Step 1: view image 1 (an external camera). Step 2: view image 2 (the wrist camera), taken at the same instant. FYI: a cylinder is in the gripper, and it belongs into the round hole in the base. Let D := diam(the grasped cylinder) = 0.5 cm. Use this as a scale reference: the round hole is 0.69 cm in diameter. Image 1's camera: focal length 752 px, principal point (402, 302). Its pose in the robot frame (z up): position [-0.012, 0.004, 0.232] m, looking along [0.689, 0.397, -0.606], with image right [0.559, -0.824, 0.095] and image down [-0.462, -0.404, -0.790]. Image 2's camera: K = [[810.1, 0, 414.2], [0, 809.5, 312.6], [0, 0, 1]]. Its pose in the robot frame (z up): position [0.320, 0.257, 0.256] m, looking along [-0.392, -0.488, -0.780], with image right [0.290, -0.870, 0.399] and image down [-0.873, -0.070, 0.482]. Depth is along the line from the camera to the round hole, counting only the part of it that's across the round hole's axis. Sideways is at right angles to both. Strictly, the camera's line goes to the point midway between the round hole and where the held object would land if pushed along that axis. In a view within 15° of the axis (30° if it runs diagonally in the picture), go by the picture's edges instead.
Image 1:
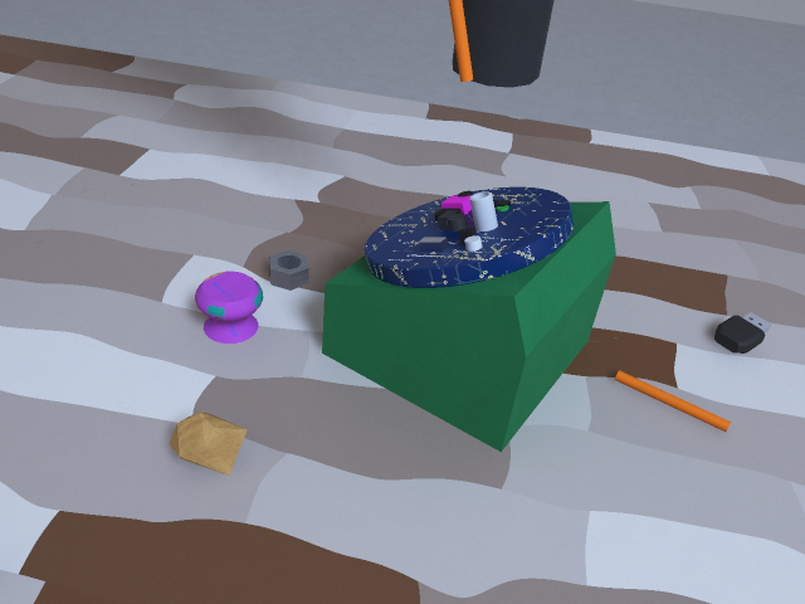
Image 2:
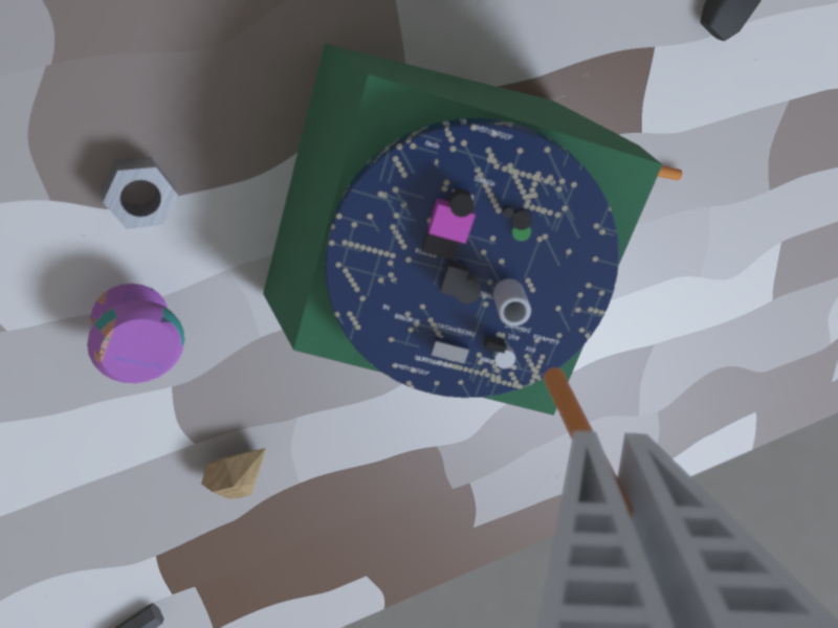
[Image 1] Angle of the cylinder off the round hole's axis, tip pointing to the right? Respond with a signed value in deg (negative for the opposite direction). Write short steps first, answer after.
Tip at (466, 80)
20 mm back along its center line: (459, 26)
If it were straight, that would be at (456, 26)
The difference has a component of 2.7 px to the right
At about 2.7 px/mm, that's 2.7 / 2.7 = 1.0 mm
Its back end leans asin(1.0 / 20) = 3° that way, so its tip points to the left
So: -3
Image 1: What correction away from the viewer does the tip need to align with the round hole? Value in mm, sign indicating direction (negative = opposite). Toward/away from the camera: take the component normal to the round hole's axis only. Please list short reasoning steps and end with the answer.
Image 1: tip at (466, 80), round hole at (480, 195)
Image 2: tip at (553, 376), round hole at (514, 311)
Let g be the gap along the axis, d the offset away from image 1's camera, and s the offset to the right in image 1
s ≈ 3.6 mm
In image 1 it looks 44.2 mm out along the axis: 0.95 g + 0.3 d = 44.2
In image 2 it looks 17.7 mm out along the axis: 0.44 g - 0.9 d + 0.06 s = 17.7
Solving: g = 45.6 mm, d = 2.9 mm
So: -2.9
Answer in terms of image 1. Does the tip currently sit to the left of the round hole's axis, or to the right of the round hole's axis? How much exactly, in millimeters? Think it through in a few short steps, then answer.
Tip at (466, 80), round hole at (480, 195)
Gap along the axis ≈ 45.4 mm
Pushed straight in, it lands at (488, 191)
Its miss has a component of 8.8 px to the right
Scale that way ≈ 2.47 px/mm
Offset = 8.8 / 2.47 = 3.6 mm
So: Right, 3.6 mm
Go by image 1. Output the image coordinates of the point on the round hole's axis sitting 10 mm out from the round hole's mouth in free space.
(475, 172)
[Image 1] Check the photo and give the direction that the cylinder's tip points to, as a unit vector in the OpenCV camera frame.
[0.18, 0.89, 0.43]
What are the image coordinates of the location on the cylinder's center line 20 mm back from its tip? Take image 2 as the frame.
(575, 421)
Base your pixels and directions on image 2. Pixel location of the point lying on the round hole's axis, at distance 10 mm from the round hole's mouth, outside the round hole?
(520, 326)
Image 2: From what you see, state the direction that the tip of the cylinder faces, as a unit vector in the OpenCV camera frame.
[-0.08, -0.42, 0.91]
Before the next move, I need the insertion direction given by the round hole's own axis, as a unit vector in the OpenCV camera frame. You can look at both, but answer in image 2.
[-0.03, -0.42, 0.91]
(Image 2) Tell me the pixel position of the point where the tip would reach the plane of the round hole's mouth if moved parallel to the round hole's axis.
(524, 300)
